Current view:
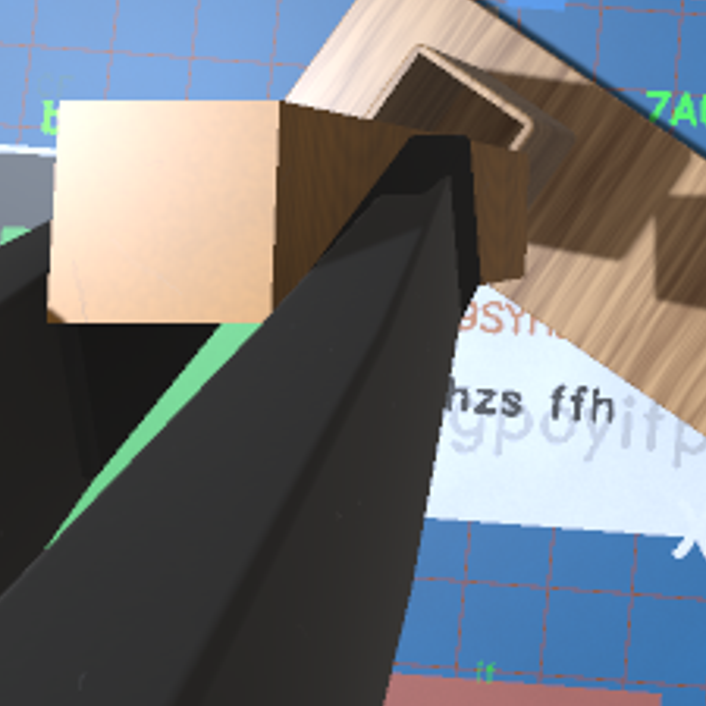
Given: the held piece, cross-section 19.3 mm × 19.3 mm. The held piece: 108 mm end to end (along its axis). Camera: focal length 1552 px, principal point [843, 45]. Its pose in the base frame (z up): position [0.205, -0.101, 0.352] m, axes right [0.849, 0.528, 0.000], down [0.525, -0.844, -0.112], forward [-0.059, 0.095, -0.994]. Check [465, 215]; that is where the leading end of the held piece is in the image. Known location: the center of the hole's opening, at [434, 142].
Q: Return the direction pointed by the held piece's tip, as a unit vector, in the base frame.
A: [0.00, 0.00, -1.00]
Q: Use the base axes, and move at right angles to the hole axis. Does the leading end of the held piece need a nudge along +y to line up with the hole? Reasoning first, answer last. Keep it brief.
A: Move right ≈ -9.7 mm, along [0.85, 0.53, 0.00]
Move toward the bottom of the picture ≈ -12.2 mm, along [0.53, -0.85, 0.00]
y: -9.7 × 0.53 + -12.2 × -0.85 = 5.2 mm
=> Yes
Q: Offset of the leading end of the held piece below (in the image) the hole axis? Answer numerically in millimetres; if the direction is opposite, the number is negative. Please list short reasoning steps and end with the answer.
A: Tip at [465, 215], hole at [434, 142]
Gap along the axis ≈ 17.0 mm
Pushed straight in, it lands at [490, 215]
Its miss has a component of 72.9 px toward the bottom of the picture
Scale that way ≈ 5.98 px/mm
Offset = 72.9 / 5.98 = 12.2 mm
=> 12.2
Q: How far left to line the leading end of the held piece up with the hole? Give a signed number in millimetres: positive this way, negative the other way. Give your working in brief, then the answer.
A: Tip at [465, 215], hole at [434, 142]
Gap along the axis ≈ 17.0 mm
Pushed straight in, it lands at [490, 215]
Its miss has a component of 58.1 px right
Scale that way ≈ 5.96 px/mm
Offset = 58.1 / 5.96 = 9.7 mm
=> 9.7
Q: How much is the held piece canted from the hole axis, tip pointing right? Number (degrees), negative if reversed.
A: 0
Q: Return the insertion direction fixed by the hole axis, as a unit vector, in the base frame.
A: [0.00, 0.00, -1.00]
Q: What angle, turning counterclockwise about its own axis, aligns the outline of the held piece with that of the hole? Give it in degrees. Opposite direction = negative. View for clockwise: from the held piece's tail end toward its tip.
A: -34
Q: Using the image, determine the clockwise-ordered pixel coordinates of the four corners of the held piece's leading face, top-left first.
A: [405, 153], [528, 153], [525, 277], [401, 277]
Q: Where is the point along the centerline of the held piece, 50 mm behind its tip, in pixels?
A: [368, 213]
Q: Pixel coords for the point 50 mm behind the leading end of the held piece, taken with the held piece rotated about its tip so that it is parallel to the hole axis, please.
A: [368, 213]
